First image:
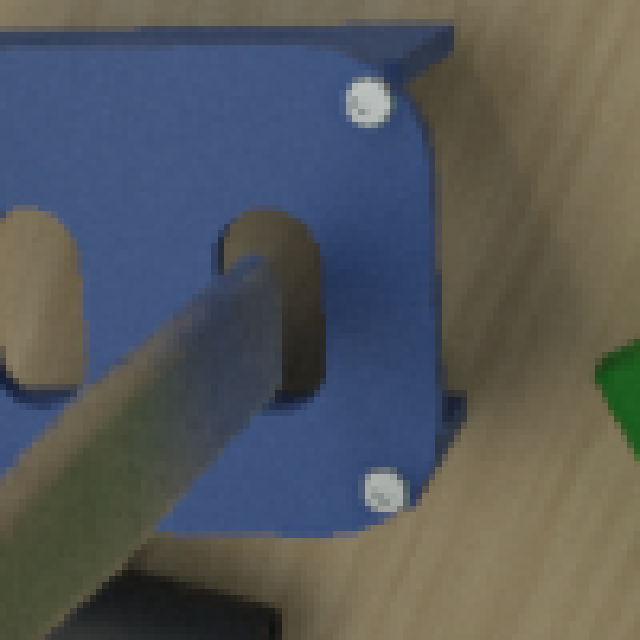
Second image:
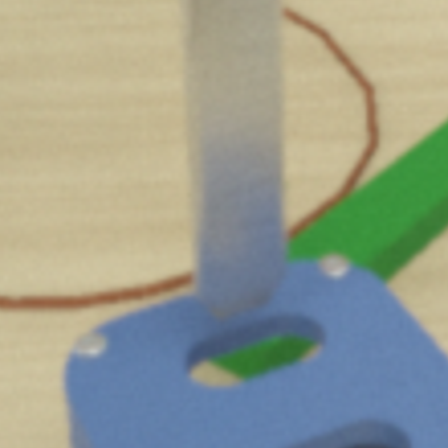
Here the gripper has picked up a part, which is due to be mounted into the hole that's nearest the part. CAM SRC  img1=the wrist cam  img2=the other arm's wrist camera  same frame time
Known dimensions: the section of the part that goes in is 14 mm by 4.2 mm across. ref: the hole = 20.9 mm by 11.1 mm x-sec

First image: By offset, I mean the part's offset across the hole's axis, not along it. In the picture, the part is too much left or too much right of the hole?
Too much right

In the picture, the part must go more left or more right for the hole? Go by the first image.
More left

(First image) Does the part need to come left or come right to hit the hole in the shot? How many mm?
Left, 1.7 mm

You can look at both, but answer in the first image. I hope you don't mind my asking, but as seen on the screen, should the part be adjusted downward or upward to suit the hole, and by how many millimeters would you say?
Downward, 1.3 mm

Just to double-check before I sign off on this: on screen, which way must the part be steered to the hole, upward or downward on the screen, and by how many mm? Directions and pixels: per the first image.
Downward, 1.3 mm

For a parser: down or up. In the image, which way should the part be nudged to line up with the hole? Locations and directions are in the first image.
down
